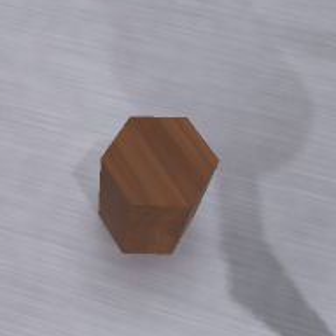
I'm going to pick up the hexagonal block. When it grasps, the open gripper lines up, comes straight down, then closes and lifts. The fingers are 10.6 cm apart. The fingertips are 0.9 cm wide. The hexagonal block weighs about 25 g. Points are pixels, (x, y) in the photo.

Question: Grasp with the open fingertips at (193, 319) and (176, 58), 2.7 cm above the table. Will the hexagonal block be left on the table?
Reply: No.
